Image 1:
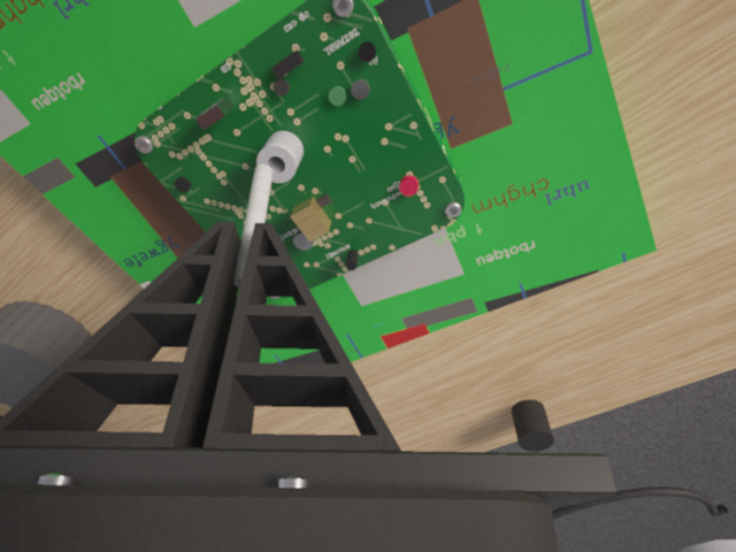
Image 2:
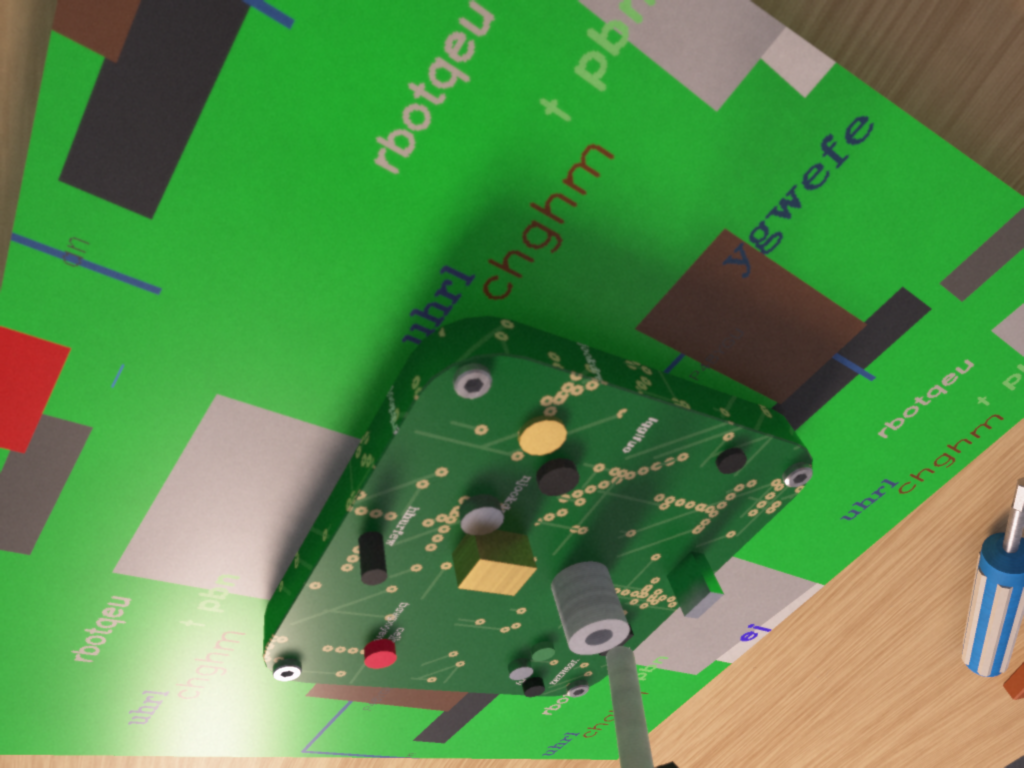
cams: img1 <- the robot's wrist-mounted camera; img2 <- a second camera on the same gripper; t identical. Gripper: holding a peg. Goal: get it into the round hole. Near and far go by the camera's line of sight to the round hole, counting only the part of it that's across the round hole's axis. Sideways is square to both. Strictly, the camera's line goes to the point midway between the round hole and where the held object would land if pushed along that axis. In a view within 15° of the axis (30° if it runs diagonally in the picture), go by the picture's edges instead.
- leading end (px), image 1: [263, 170]
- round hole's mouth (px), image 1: [276, 164]
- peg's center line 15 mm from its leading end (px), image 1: [256, 214]
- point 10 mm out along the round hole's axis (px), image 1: [267, 180]
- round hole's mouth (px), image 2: [599, 637]
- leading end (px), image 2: [620, 656]
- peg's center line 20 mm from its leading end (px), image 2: [636, 764]
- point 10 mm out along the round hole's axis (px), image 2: [618, 693]
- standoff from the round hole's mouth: 5 mm
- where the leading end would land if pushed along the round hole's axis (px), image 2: [611, 631]
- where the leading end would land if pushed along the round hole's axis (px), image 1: [268, 164]
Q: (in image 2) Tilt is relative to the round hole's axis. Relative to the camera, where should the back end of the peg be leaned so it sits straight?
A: Away from the camera
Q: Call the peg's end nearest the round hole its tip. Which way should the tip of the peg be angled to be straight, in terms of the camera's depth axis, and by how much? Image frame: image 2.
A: Toward the camera, 20°
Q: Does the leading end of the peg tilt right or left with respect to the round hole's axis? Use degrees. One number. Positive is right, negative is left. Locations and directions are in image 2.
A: 8
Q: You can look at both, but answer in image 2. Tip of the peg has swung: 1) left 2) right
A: 2
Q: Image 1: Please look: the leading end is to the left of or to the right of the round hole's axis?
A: left
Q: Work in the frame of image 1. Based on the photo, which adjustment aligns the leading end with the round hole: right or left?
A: right
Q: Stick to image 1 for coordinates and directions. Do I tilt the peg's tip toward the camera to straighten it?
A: No.
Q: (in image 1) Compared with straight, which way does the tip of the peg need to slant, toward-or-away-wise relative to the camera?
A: Away from the camera
